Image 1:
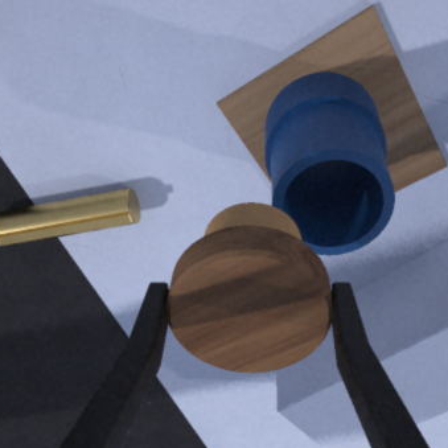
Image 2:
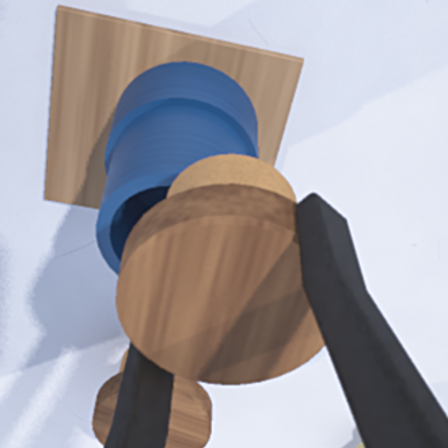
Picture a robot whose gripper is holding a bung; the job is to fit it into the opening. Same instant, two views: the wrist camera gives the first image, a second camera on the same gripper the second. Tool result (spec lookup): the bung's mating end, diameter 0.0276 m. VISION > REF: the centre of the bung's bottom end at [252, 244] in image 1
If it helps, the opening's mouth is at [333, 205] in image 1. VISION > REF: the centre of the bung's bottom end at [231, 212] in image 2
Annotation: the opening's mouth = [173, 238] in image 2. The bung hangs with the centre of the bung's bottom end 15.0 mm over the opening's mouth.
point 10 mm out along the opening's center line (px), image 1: [336, 225]
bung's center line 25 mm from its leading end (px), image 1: [250, 306]
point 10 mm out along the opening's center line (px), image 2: [169, 266]
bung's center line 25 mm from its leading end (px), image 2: [229, 294]
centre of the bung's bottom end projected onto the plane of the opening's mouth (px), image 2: [233, 170]
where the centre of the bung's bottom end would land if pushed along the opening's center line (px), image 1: [253, 213]
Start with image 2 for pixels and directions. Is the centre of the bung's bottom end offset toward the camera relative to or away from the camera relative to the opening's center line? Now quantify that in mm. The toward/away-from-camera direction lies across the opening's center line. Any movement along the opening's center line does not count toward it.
toward, 19 mm
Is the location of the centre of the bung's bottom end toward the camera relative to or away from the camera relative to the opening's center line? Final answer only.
toward
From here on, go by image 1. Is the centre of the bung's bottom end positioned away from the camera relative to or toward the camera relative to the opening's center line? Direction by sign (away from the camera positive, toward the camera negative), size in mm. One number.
1
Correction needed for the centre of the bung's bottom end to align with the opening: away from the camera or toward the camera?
toward
